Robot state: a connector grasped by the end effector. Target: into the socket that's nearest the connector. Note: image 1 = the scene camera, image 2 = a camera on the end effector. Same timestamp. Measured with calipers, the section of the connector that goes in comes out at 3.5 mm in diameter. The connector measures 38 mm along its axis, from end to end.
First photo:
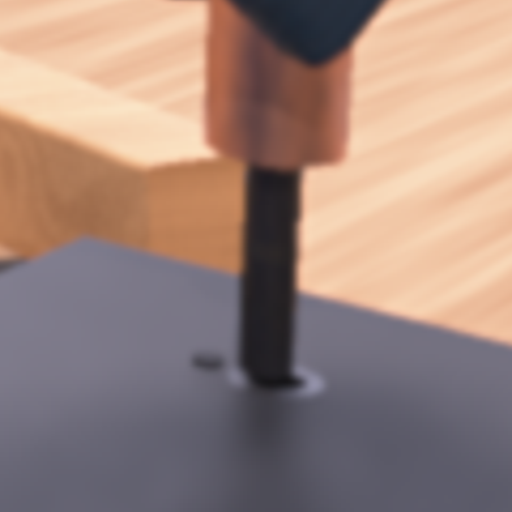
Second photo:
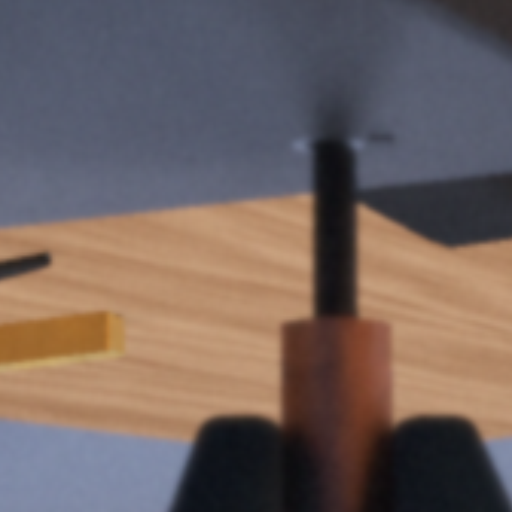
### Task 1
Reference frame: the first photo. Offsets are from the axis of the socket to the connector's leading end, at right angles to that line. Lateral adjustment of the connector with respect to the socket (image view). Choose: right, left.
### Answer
Right

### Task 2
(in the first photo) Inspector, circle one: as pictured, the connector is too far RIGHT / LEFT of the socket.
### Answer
Left
